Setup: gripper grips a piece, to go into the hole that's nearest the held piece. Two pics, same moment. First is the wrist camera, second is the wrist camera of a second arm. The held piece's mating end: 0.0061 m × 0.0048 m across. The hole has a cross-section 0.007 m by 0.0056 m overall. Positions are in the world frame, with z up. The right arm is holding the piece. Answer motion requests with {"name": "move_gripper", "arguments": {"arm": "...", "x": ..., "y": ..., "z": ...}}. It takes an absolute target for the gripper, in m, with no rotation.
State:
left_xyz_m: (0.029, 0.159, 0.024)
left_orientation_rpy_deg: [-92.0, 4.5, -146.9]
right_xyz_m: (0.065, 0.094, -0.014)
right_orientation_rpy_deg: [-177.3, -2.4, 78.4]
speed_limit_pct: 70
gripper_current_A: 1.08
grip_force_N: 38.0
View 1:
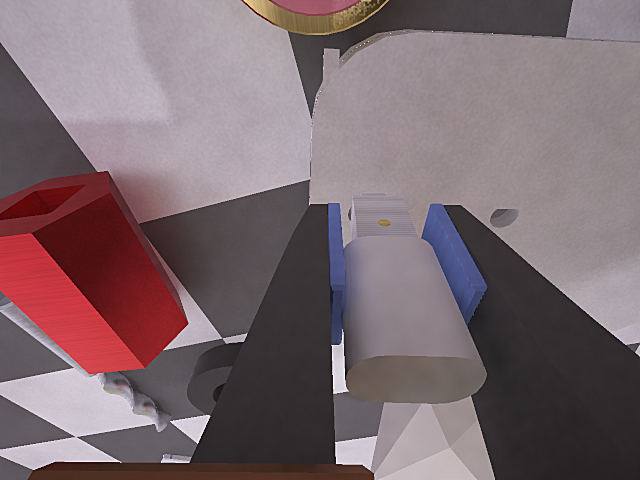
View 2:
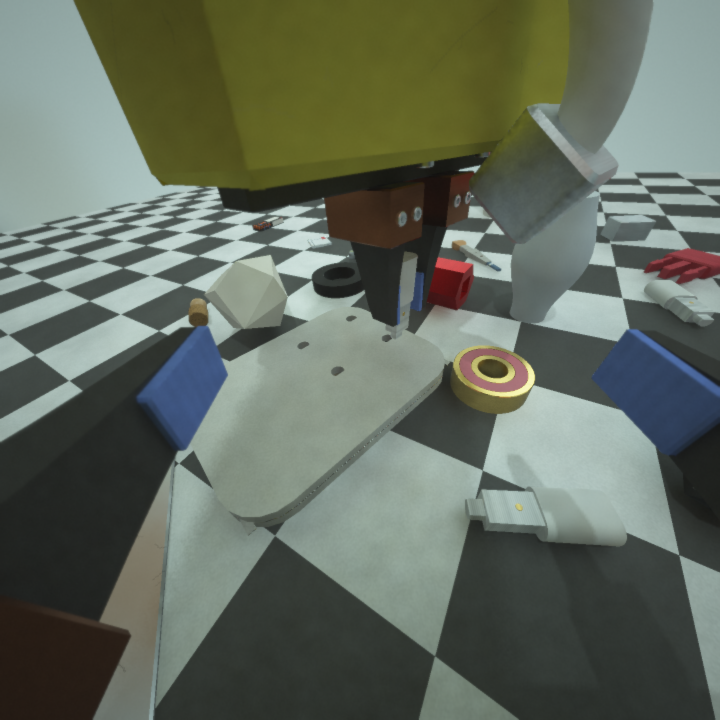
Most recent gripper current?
1.08 A
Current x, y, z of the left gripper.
(0.029, 0.159, 0.024)
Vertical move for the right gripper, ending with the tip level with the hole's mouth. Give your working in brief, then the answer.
Now at (0.065, 0.094, -0.014)
Move by (0.000, 0.000, -0.005)
x: 0.065 + 0.000 = 0.065
y: 0.094 + 0.000 = 0.094
z: -0.014 - 0.005 = -0.019
Final answer: {"name": "move_gripper", "arguments": {"arm": "right", "x": 0.065, "y": 0.094, "z": -0.019}}
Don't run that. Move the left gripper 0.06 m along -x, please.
{"name": "move_gripper", "arguments": {"arm": "left", "x": -0.031, "y": 0.159, "z": 0.024}}
